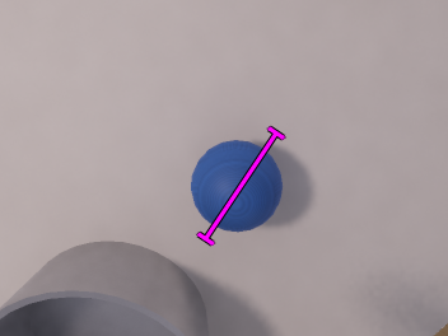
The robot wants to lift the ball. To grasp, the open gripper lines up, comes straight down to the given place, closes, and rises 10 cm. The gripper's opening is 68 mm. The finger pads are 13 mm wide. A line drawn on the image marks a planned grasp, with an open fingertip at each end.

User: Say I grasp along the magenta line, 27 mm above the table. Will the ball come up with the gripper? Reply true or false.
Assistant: true
